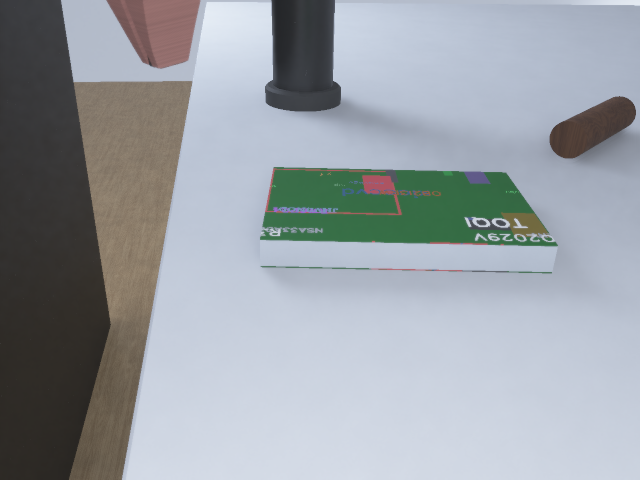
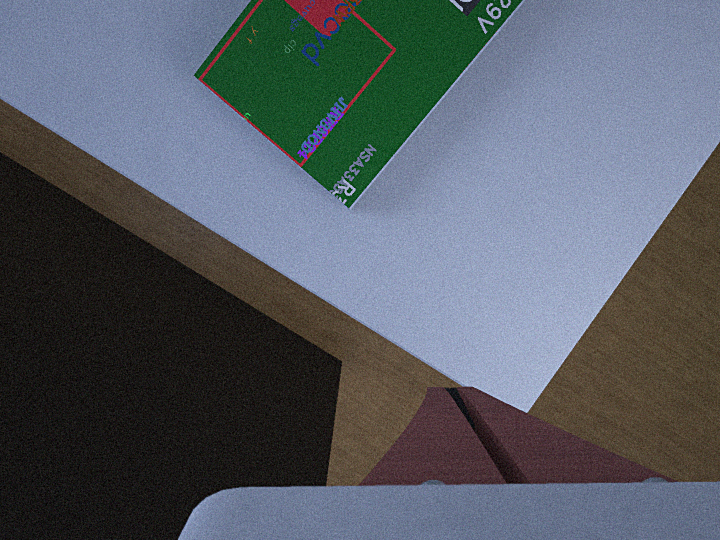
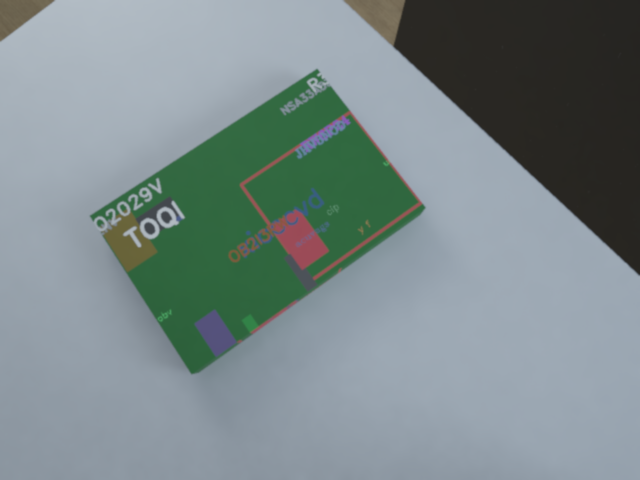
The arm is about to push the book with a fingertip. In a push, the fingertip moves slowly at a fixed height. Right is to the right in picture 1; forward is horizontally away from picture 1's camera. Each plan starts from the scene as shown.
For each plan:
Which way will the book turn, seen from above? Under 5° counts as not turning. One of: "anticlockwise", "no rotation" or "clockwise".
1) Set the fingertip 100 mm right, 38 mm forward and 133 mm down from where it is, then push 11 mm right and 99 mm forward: clockwise
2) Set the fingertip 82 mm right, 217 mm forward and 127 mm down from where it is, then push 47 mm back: anticlockwise
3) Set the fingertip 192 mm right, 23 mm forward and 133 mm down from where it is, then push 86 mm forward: anticlockwise
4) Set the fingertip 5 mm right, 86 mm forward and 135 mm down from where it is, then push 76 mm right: anticlockwise
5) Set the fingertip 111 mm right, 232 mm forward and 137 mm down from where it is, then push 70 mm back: anticlockwise
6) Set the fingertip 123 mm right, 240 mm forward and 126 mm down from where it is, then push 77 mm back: no rotation
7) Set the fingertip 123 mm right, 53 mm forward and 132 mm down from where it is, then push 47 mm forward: no rotation
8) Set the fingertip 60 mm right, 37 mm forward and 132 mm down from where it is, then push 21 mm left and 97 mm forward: clockwise
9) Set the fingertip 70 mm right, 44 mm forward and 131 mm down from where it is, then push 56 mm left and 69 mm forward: clockwise
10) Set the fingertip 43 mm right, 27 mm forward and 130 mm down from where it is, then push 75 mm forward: clockwise
